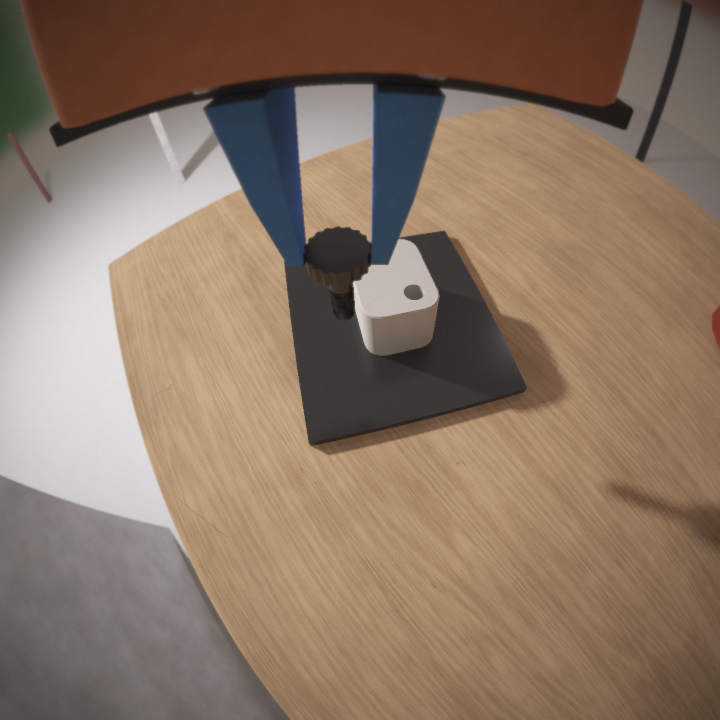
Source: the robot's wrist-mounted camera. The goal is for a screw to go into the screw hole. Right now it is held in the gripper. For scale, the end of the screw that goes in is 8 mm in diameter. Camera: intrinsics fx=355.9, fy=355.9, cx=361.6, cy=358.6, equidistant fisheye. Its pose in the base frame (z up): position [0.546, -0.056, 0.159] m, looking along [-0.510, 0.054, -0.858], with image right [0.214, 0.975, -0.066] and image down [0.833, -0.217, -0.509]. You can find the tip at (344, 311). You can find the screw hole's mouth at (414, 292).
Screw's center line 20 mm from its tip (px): (339, 273)
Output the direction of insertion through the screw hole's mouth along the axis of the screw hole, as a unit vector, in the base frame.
[0.00, 0.00, -1.00]
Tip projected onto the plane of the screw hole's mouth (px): (350, 350)
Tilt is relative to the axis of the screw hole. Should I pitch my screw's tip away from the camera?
No.
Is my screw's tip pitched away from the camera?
Yes.
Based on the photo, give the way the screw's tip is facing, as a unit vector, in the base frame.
[-0.06, -0.03, -1.00]
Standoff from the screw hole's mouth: 25.6 mm
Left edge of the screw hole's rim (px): (403, 292)
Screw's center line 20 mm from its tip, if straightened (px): (337, 271)
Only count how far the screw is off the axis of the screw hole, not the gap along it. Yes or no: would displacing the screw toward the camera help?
No
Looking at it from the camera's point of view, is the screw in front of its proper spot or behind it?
front
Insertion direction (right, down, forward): [0.07, 0.51, 0.86]
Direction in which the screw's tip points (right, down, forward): [0.02, 0.46, 0.89]
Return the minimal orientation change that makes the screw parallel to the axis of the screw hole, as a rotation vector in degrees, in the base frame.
[2, -4, 0]
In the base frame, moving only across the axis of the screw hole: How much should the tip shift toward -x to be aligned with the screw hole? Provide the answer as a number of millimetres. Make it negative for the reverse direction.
+23.5
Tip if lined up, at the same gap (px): (416, 250)
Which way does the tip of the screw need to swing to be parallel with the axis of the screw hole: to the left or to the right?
Right
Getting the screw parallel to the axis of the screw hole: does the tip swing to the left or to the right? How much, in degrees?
2° right
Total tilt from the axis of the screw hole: 4°
